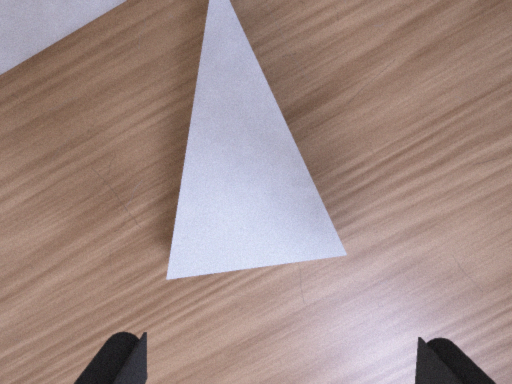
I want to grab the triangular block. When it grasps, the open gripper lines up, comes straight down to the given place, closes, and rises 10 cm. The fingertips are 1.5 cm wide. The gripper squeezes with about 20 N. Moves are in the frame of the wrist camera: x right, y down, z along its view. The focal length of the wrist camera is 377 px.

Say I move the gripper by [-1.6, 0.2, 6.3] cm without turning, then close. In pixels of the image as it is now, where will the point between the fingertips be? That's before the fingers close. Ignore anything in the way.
[238, 304]

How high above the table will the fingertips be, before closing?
0.5 cm

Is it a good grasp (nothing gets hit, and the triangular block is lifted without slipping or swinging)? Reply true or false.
false

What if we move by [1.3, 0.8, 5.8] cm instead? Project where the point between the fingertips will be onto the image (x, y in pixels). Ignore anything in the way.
[302, 318]

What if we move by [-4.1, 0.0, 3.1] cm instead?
[168, 322]

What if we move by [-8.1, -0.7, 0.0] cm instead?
[12, 333]

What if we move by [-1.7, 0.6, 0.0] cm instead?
[225, 377]

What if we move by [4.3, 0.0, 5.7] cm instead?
[369, 302]
